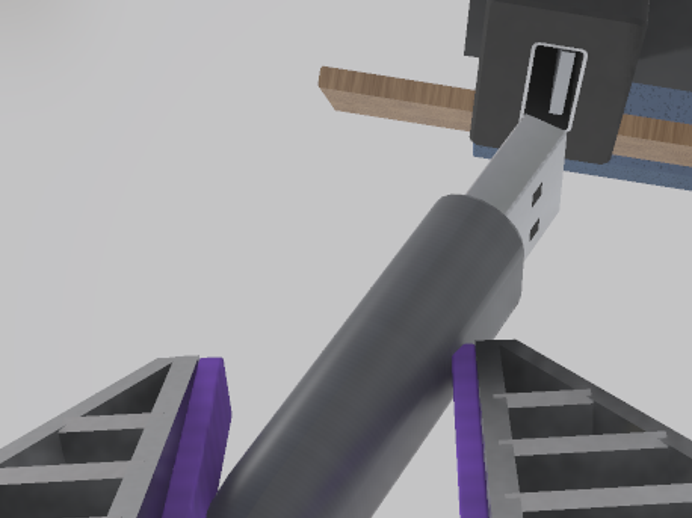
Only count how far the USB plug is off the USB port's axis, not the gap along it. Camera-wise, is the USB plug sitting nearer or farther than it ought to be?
nearer
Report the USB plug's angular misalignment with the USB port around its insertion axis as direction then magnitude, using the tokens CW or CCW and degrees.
CCW 5
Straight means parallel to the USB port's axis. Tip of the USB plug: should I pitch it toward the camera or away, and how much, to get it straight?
Toward, 2°
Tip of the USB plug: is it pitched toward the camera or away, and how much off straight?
Away, 2°
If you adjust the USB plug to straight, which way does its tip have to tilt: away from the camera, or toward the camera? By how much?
Toward the camera, 2 degrees
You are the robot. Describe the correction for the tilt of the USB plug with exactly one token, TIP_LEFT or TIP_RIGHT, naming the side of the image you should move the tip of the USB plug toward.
TIP_LEFT
